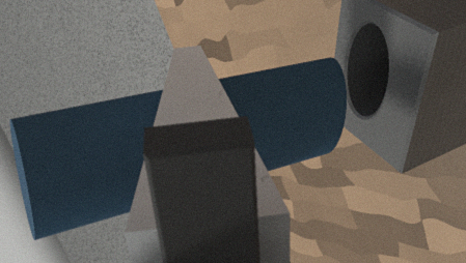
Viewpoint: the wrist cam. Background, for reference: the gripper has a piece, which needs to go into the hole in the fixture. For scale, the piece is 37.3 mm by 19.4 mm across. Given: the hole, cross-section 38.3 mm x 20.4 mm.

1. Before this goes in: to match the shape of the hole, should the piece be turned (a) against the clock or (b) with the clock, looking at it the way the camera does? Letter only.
b
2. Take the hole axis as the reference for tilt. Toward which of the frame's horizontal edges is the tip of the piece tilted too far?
Toward the bottom edge
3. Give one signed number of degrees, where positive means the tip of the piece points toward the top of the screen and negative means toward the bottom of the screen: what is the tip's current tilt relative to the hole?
-6
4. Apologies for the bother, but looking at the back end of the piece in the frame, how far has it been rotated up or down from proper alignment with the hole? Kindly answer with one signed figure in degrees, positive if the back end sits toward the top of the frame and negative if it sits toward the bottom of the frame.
+6°
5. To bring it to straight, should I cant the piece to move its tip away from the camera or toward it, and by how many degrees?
Tip toward the camera, 5°
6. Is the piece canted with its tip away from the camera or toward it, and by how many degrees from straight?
Tip away from the camera, 5°
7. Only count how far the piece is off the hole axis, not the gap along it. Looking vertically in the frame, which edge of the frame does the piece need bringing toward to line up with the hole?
The top edge
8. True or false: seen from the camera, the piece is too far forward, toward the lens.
False
